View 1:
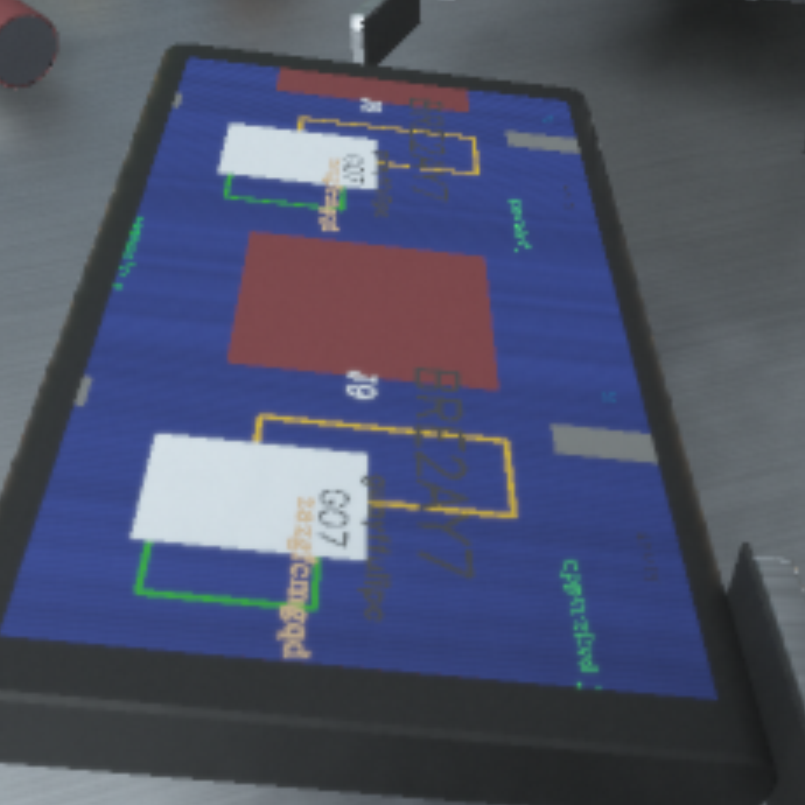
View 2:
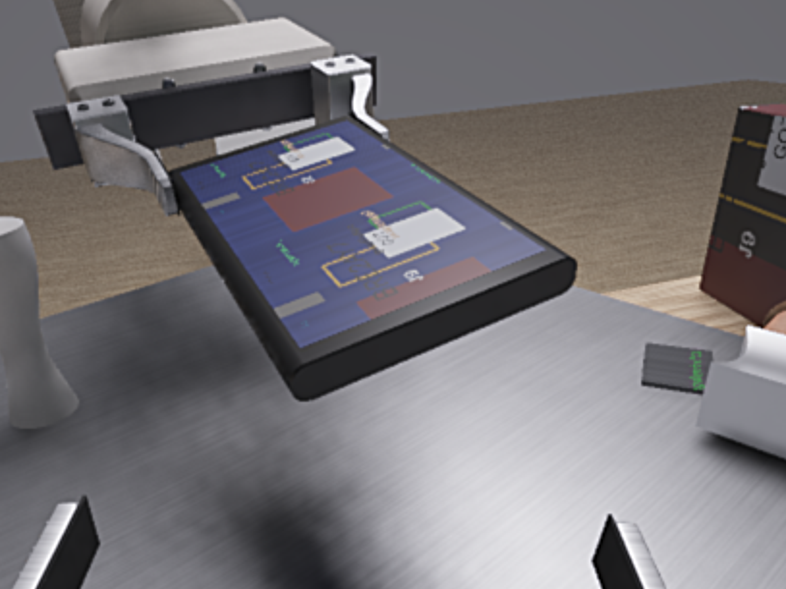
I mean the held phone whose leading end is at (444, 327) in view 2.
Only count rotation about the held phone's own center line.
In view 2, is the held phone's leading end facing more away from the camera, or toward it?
toward

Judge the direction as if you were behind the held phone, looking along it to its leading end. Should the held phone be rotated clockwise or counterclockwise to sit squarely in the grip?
counterclockwise

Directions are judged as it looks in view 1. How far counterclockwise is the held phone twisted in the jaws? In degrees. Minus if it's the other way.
-5.3
